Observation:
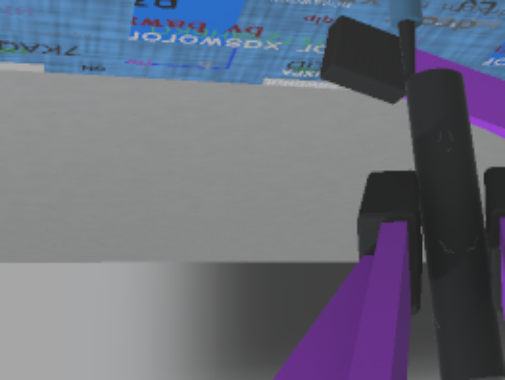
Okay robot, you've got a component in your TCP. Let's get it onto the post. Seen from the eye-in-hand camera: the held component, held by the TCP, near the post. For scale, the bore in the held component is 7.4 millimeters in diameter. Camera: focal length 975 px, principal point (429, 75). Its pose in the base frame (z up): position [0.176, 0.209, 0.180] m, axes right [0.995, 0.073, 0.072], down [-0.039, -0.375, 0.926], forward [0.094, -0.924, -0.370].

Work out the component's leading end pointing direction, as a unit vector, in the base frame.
[-0.05, -0.01, -1.00]
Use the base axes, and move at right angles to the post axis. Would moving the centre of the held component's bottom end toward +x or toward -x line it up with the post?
-x
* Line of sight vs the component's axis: 68°
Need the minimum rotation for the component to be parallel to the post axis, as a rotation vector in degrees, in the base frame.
[1, -3, 0]
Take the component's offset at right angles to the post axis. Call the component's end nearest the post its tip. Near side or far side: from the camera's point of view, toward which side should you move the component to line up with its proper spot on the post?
Far side
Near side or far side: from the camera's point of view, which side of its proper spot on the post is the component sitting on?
Near side
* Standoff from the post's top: 2 mm
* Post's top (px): (409, 74)
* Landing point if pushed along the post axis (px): (433, 67)
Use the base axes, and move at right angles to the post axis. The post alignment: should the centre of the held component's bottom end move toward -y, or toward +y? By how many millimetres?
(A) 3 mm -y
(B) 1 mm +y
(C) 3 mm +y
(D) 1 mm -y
A
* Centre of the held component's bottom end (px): (434, 79)
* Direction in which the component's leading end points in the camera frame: [-0.12, -0.92, 0.38]
